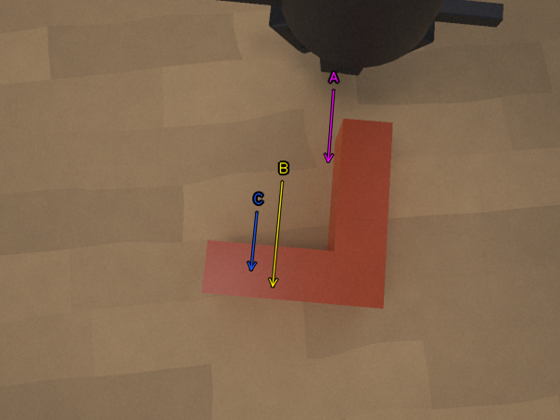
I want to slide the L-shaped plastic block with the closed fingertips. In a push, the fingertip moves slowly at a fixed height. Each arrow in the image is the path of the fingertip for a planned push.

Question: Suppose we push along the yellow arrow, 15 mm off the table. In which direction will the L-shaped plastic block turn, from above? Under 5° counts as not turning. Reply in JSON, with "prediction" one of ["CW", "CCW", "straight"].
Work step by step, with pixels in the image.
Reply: The push goes from (282, 181) to (272, 286).
In the image, it goes mostly down.
The center of mass is at (322, 237).
The push's line passes left of the center of mass.
Pushing down, left of the center of mass, turns it counterclockwise.
Answer: {"prediction": "CCW"}
